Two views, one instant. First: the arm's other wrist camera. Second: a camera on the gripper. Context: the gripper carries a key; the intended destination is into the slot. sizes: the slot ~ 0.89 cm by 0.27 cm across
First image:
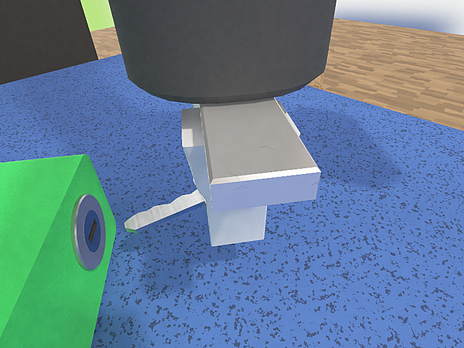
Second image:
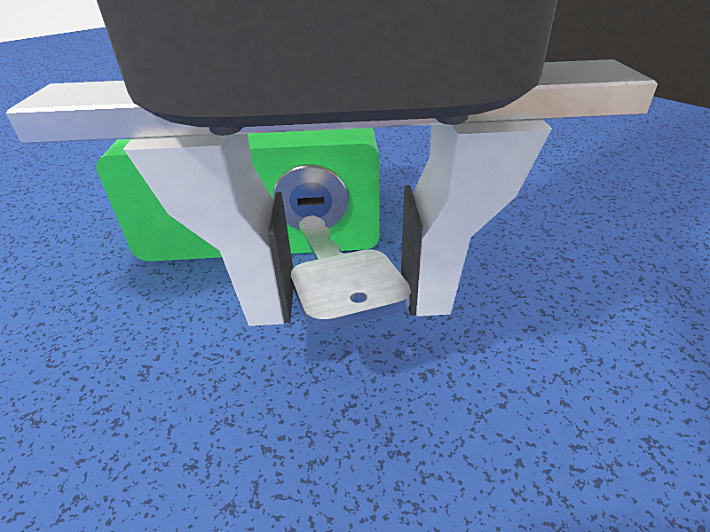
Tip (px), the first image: (125, 227)
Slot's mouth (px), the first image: (92, 230)
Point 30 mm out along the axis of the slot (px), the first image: (182, 219)
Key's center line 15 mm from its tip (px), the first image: (167, 209)
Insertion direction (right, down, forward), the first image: [-0.99, 0.11, -0.10]
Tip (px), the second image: (309, 218)
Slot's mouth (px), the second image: (310, 201)
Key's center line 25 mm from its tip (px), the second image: (331, 256)
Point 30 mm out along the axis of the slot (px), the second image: (307, 255)
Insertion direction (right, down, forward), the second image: [-0.06, -0.62, 0.78]
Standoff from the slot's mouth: 10.7 mm
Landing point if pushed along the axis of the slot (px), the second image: (310, 201)
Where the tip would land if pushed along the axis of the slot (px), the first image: (93, 231)
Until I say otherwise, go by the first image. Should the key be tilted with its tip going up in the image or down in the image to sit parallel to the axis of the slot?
Up
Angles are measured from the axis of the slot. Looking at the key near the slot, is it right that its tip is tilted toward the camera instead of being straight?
Yes
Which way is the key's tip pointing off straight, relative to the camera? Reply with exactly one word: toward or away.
toward
